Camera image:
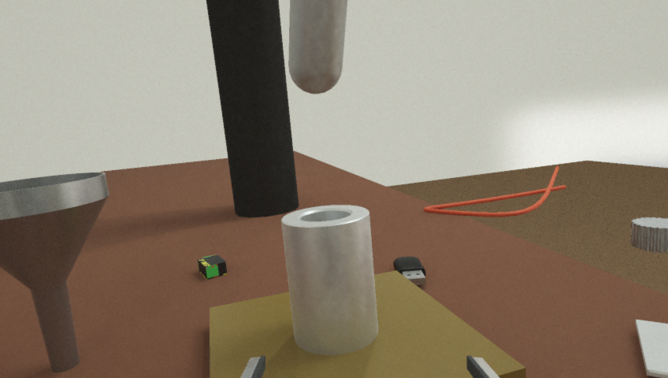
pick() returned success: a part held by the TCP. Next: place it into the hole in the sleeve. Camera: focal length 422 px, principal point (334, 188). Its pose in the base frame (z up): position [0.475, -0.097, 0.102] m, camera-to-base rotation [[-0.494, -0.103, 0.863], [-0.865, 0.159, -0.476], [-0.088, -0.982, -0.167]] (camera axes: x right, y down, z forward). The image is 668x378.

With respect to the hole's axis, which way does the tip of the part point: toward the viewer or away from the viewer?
away

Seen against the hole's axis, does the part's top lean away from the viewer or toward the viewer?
toward

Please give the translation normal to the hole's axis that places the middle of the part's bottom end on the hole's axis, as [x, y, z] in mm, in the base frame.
[0.1, 0.2, 0.0]

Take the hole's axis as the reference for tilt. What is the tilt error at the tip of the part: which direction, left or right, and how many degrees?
Left, 8°

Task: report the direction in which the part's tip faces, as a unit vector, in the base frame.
[0.32, 0.00, -0.95]

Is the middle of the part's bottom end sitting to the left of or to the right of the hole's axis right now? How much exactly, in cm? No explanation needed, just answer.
0.0 cm

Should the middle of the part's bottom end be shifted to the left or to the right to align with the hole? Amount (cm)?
0.0 cm

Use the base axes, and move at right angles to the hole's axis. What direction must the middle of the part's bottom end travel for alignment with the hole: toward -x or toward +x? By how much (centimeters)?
0.0 cm
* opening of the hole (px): (325, 214)
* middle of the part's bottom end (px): (314, 92)
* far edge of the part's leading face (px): (314, 91)
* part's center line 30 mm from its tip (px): (318, 10)
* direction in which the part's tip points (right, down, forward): [-0.07, 0.90, 0.43]
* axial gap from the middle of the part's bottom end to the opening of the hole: 4.9 cm
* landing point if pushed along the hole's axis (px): (325, 214)
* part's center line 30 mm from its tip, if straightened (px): (306, 12)
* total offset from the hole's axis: 0.0 cm
